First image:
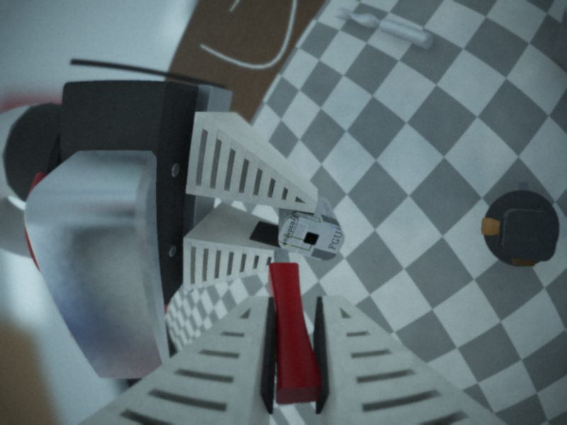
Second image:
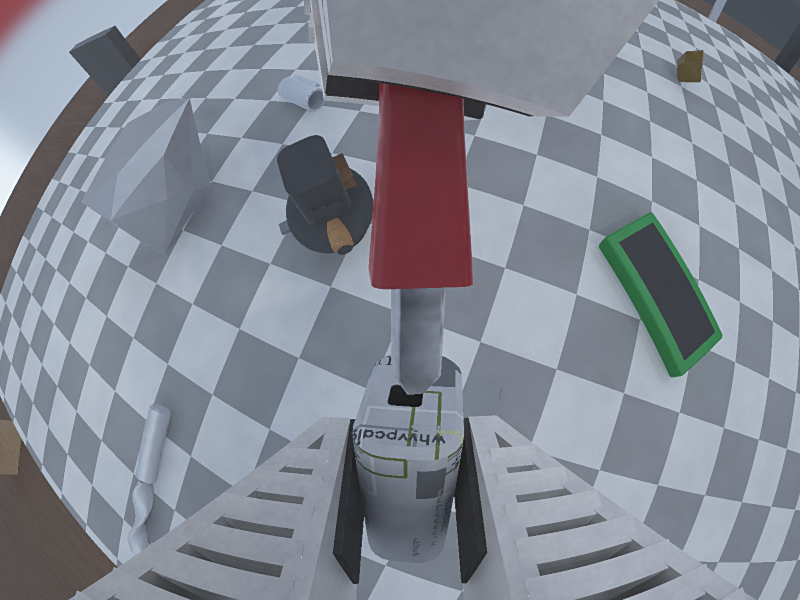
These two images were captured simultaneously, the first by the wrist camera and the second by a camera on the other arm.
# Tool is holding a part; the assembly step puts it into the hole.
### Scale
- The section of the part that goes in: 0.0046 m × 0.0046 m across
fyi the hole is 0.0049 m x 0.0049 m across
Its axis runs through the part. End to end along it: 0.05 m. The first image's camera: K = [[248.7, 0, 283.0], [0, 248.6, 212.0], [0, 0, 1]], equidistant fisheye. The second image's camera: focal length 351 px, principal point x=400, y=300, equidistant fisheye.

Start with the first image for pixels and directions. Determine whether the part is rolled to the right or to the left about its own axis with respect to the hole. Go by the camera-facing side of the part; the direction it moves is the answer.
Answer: left
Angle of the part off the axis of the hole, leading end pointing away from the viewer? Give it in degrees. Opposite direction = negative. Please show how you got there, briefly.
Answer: If it were straight, the part would be seen about 33° from end-on
It's seen about 35° from end-on
Its tail end leans 35 - 33 = 2° away from the viewer, so its leading end points toward the viewer
Answer: -2
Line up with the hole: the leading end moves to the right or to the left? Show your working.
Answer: Leading end at x=280, y=250, hole at x=311, y=238
Gap along the axis ≈ 10.4 mm
Pushed straight in, it lands at x=280, y=235
Its miss has a component of 30.6 px to the left
Scale that way ≈ 2.67 px/mm
Offset = 30.6 / 2.67 = 11.5 mm
Answer: right
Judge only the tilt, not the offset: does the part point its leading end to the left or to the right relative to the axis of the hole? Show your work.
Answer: Leading end at x=280, y=250
50 mm back along its center line: x=299, y=395
If it were straight, that would be at x=279, y=393
The difference has a component of 19.0 px to the right
At about 5.37 px/mm, that's 19.0 / 5.37 = 3.5 mm
Its tail end leans asin(3.5 / 50) = 4° that way, so its leading end points to the left
Answer: left
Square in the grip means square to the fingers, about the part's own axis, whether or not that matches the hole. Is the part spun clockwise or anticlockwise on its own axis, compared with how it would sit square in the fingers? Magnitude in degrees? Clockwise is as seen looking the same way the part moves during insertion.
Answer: clockwise, 6°
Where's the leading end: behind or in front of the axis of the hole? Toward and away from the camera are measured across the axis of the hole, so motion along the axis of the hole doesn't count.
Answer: in front
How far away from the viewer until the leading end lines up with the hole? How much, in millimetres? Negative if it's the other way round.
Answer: +3.0
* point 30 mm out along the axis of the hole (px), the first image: x=322, y=293
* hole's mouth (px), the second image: x=405, y=395
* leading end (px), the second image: x=414, y=389
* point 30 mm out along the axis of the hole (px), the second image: x=406, y=187
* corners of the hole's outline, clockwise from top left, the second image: x=392, y=384, x=423, y=386, x=421, y=406, x=387, y=404
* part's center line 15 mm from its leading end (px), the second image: x=417, y=248
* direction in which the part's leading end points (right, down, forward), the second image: [0.00, 0.95, 0.32]
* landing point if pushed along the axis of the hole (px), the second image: x=413, y=453
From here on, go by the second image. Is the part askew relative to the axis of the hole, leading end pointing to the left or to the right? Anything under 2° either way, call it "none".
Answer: none
